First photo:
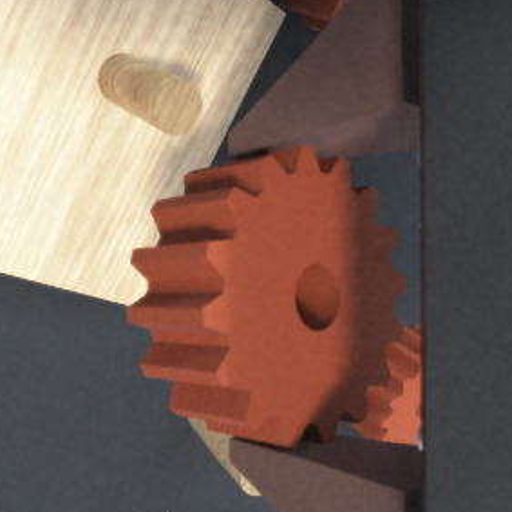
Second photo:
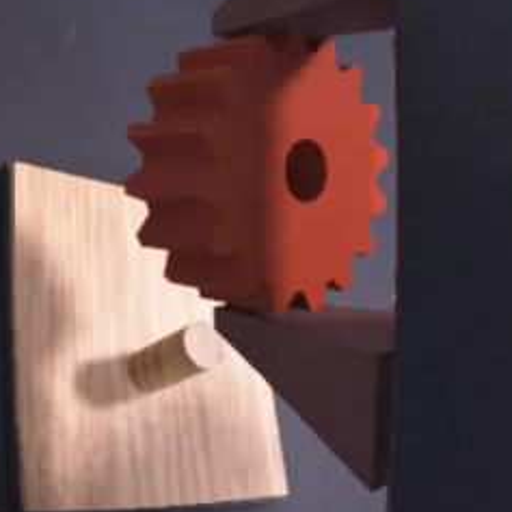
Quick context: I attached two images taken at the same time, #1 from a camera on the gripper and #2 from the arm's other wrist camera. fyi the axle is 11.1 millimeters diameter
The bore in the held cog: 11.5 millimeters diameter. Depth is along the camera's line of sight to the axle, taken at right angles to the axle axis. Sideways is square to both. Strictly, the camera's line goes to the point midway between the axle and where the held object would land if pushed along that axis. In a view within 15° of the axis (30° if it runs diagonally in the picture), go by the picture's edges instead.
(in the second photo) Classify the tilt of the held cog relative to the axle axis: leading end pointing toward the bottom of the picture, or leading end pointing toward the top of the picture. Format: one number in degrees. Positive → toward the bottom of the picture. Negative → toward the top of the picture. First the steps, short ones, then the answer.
Leading end at x=230, y=171
10 mm back along its center line: x=266, y=171
If it were straight, that would be at x=263, y=147
The difference has a component of 22.5 px toward the bottom of the picture
At about 5.34 px/mm, that's 22.5 / 5.34 = 4.2 mm
Its tail end leans asin(4.2 / 10) = 25° that way, so its leading end points toward the top of the picture
=> -25
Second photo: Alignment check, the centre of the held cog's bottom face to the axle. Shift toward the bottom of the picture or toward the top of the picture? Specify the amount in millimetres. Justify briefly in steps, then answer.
Leading end at x=230, y=171, axle at x=205, y=344
Gap along the axis ≈ 28.3 mm
Pushed straight on, it lands at x=151, y=228
Its miss has a component of 127.2 px toward the top of the picture
Scale that way ≈ 4.55 px/mm
Offset = 127.2 / 4.55 = 28.0 mm
=> 28.0 mm down
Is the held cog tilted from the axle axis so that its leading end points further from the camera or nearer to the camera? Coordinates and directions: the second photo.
further
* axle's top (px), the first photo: x=179, y=108
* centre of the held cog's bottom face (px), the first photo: x=239, y=297
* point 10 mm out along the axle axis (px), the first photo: x=207, y=123
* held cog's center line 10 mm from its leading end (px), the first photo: x=277, y=297
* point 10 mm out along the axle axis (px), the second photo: x=233, y=330
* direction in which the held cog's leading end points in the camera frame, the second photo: [-0.68, 0.00, 0.73]
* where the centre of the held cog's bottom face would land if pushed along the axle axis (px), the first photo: x=162, y=239
